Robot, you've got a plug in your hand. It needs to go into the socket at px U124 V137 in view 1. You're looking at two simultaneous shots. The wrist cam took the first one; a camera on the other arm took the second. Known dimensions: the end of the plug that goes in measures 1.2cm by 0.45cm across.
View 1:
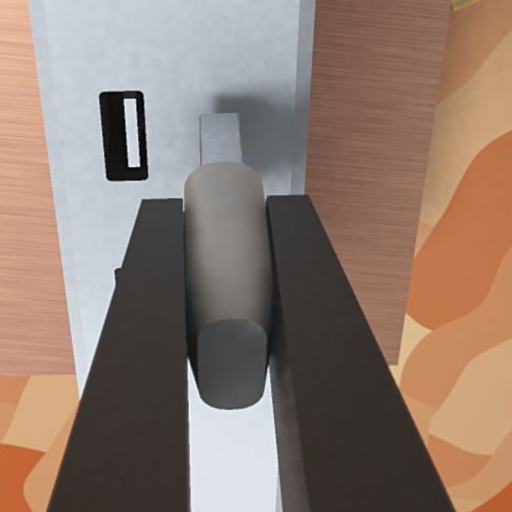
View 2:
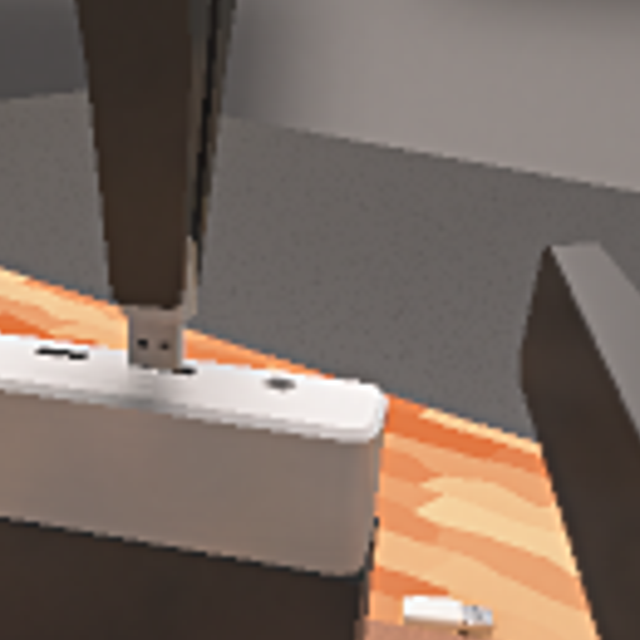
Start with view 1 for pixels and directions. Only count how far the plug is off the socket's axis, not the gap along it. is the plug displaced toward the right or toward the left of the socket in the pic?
toward the right
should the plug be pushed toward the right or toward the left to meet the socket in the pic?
toward the left
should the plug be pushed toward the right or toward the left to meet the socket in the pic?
toward the left
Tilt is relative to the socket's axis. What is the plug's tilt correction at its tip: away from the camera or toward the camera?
The tip needs 2° away from the camera.
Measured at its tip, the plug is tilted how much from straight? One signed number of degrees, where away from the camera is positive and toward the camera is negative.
-2°
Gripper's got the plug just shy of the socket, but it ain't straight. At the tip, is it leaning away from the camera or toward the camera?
Toward
